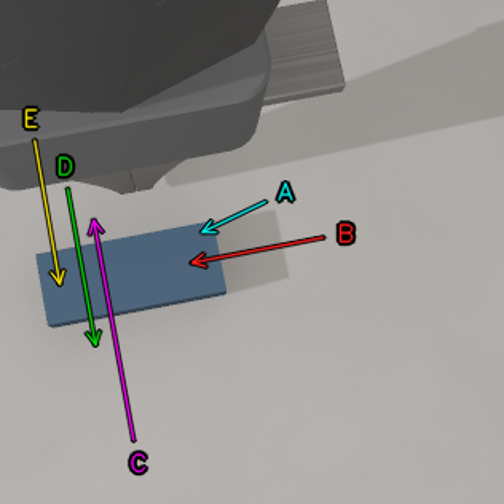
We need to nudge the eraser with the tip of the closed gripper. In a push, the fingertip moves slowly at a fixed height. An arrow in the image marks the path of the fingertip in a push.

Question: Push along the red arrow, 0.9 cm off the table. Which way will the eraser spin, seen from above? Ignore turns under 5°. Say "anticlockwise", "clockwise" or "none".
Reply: none

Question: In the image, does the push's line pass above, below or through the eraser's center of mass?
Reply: Through it

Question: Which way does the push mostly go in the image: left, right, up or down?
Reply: left

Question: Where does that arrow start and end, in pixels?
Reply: From [323, 237] to [192, 262]
